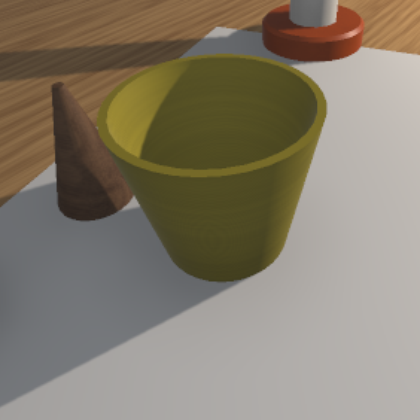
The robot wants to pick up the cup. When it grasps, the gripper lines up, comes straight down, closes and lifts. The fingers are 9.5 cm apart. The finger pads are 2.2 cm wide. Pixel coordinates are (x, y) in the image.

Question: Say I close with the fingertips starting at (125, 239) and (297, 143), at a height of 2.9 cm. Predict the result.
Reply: It's held firmly, and lifts cleanly.
